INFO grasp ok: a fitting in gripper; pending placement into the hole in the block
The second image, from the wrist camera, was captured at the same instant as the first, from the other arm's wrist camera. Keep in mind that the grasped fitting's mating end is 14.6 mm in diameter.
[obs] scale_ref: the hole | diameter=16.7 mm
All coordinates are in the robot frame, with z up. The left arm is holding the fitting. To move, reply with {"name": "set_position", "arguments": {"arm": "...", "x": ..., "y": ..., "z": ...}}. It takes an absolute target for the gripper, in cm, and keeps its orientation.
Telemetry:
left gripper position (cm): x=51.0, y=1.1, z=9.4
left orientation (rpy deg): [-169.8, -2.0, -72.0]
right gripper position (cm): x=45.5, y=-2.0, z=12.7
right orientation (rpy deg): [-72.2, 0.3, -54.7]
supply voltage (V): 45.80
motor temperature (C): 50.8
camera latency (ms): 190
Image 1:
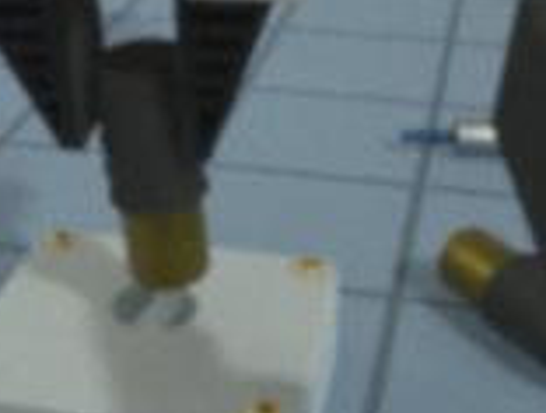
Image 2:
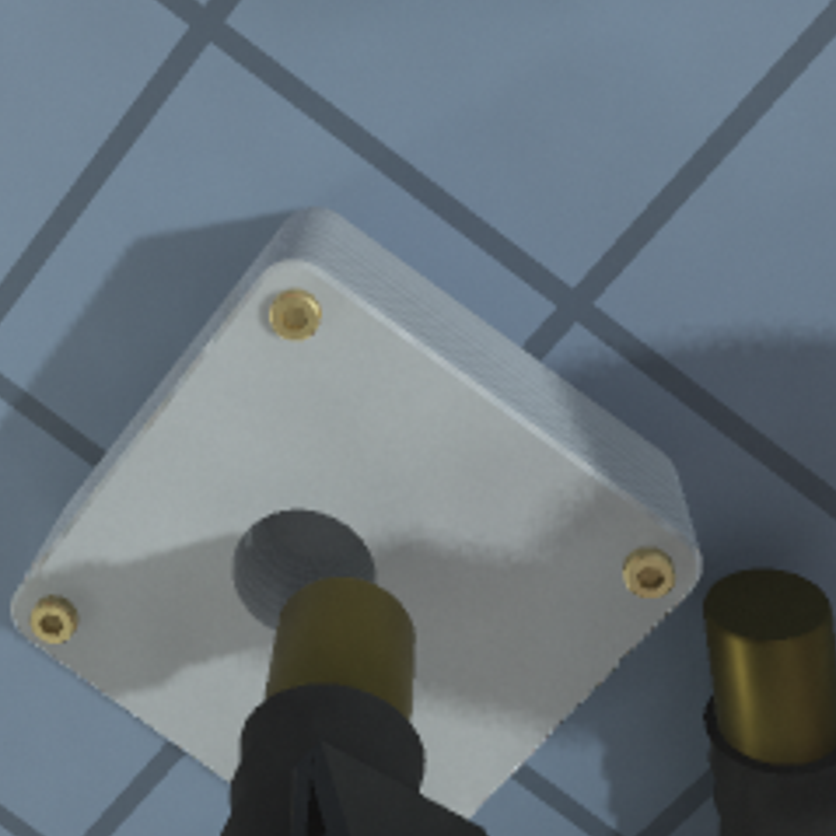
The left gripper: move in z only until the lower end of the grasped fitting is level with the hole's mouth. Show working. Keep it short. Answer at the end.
Now at x=51.0, y=1.1, z=9.4
Move by x=0.0, y=0.0, z=-1.0
x: 51.0 + 0.0 = 51.0
y: 1.1 + 0.0 = 1.1
z: 9.4 - 1.0 = 8.4
So: {"name": "set_position", "arguments": {"arm": "left", "x": 51.0, "y": 1.1, "z": 8.4}}
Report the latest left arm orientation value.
[-169.8, -2.0, -72.0]
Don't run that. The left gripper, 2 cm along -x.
{"name": "set_position", "arguments": {"arm": "left", "x": 49.0, "y": 1.1, "z": 9.4}}
